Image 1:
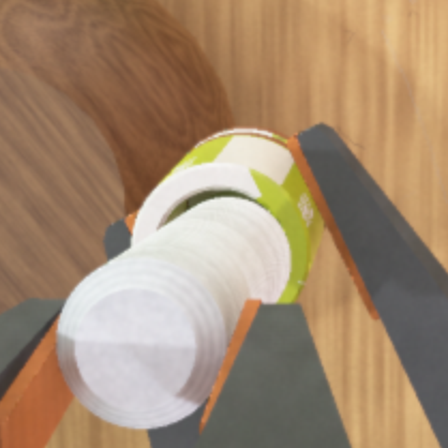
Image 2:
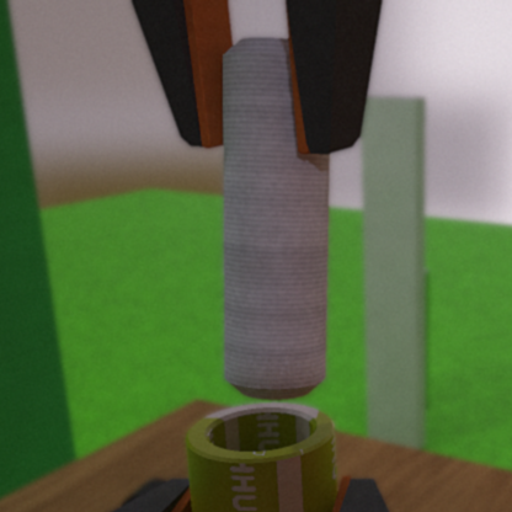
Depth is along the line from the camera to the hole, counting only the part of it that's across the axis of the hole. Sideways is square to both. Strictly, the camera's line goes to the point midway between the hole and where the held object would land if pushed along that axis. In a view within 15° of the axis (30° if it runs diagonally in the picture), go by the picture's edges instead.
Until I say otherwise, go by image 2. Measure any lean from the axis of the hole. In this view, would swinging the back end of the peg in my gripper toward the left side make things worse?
No
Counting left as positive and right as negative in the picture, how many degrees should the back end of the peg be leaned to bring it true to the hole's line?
4°
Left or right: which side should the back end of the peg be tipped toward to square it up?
Left
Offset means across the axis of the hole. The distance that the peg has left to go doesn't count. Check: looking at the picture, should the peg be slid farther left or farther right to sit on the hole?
Farther left
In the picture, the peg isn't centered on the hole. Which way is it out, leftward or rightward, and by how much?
Rightward, 2.1 mm
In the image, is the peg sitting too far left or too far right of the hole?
Right
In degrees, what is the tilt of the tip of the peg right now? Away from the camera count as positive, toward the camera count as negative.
-5°
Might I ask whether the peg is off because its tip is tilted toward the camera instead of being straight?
Yes
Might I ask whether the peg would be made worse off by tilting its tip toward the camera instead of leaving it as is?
Yes
